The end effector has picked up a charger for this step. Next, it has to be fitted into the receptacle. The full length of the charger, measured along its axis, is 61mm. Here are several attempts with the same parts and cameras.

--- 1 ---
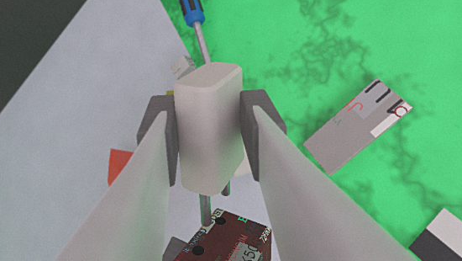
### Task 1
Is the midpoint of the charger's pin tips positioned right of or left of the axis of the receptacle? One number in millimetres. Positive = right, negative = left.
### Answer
+2.9
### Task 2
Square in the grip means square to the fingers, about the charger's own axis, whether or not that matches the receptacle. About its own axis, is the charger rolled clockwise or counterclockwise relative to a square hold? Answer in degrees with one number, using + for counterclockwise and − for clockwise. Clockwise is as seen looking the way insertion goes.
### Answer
-30
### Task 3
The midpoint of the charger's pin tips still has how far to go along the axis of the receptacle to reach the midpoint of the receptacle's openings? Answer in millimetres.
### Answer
8.4 mm

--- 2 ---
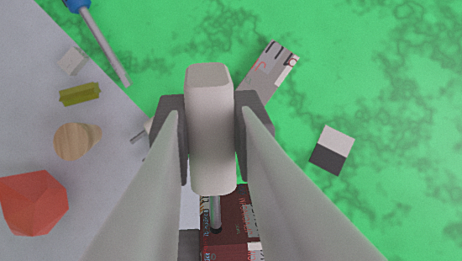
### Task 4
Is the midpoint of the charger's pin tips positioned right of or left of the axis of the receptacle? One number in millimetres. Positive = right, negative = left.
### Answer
0.0
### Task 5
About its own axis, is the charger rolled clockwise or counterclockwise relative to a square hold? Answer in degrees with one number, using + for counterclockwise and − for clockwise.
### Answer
0
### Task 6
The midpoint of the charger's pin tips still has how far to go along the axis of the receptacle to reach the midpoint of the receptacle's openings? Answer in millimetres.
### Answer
1.7 mm

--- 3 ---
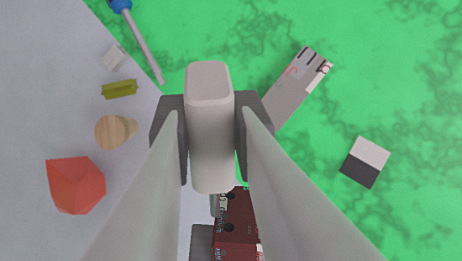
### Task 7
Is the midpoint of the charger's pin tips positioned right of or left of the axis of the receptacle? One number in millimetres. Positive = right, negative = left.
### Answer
-6.8
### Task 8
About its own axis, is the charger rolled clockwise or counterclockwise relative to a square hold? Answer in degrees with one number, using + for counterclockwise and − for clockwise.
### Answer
0
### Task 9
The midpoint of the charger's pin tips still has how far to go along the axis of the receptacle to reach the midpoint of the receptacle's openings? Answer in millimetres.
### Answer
7.1 mm

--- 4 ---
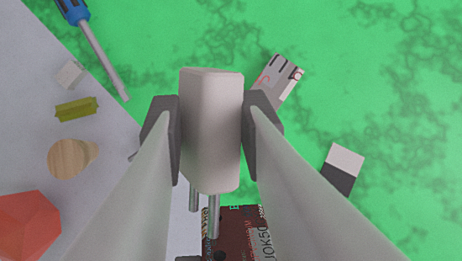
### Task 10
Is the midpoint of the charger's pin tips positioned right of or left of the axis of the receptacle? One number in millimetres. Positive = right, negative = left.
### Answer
-5.9
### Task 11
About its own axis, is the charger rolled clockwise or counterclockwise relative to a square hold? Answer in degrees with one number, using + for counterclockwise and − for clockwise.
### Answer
+23
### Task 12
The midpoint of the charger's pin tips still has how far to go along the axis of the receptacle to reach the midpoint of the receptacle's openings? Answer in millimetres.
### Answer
4.4 mm

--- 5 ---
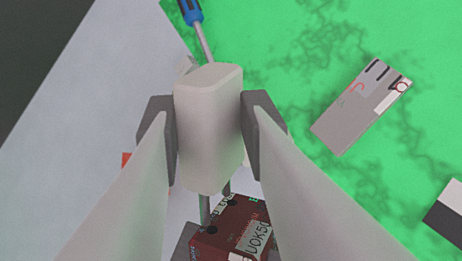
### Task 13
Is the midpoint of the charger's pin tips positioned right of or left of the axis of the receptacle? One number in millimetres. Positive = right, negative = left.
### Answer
-2.3
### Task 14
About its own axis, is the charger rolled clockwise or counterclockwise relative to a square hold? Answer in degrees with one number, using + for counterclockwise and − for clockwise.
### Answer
-31
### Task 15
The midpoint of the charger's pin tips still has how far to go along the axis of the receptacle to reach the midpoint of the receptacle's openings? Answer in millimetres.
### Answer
3.5 mm

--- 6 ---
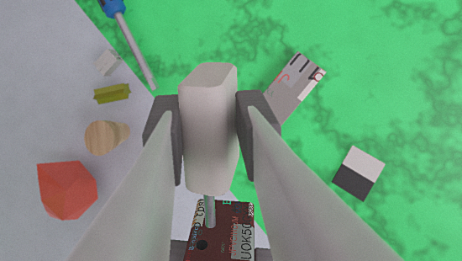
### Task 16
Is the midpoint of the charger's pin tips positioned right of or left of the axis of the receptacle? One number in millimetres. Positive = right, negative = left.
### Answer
+5.2
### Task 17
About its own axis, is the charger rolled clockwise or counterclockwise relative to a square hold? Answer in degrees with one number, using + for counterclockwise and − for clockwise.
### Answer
-17
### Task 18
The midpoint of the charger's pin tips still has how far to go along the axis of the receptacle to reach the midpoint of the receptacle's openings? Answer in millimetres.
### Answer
10.0 mm

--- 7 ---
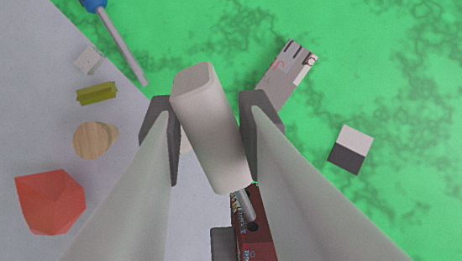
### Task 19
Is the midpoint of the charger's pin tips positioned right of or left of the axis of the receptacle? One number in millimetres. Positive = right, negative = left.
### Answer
-0.2
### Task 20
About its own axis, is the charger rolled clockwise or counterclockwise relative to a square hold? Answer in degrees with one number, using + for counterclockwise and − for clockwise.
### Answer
0
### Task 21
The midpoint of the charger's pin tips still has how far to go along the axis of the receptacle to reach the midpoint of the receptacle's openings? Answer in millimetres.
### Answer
4.3 mm

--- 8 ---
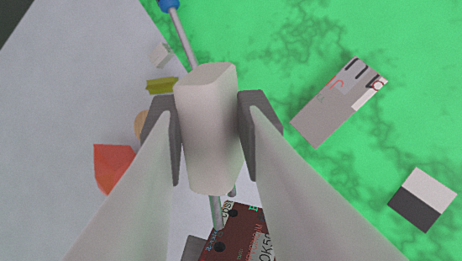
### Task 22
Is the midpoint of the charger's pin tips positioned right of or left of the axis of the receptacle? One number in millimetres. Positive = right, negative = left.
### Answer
0.0
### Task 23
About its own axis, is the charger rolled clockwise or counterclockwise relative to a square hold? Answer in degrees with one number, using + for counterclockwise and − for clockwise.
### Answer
-22
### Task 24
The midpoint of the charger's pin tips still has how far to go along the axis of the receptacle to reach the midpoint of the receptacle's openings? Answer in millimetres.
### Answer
9.7 mm
